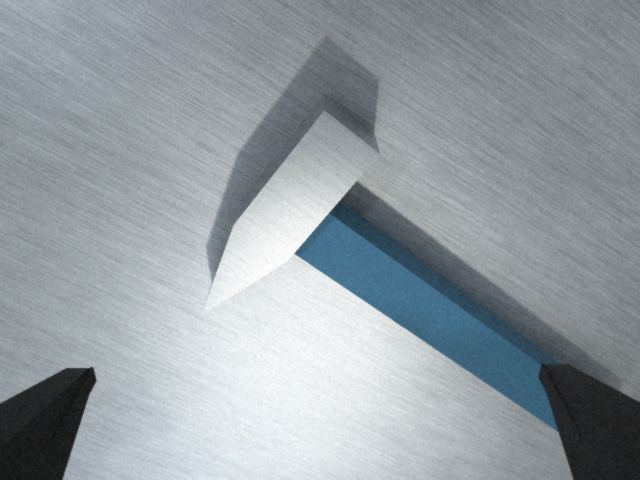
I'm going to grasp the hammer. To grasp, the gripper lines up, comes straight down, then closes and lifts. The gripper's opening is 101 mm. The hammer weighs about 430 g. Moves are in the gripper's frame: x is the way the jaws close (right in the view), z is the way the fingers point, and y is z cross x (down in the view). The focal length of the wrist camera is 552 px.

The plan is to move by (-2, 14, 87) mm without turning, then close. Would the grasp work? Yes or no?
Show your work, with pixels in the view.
Open fingertips: (179, 248) and (445, 245)
Their height above the table: 28 mm
Way in: clear.
Between the pads: nothing. They close 3 mm short of it.
Answer: No
